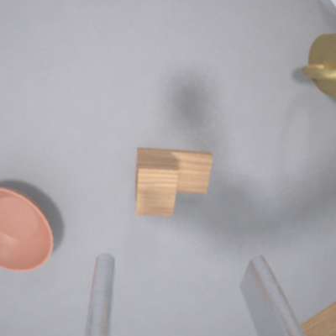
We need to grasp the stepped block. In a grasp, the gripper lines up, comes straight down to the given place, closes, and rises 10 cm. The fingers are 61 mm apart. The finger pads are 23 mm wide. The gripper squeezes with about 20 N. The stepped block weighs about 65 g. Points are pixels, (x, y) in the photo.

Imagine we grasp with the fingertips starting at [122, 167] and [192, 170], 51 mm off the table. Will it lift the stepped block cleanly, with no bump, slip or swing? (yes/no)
yes
